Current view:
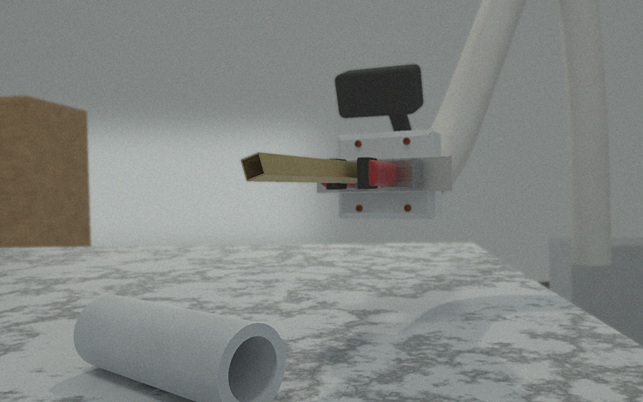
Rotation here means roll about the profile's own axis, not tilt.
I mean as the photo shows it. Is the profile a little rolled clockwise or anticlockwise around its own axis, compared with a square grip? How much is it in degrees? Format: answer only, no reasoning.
17° anticlockwise
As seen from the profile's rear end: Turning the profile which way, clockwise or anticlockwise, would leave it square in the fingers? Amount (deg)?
17° anticlockwise
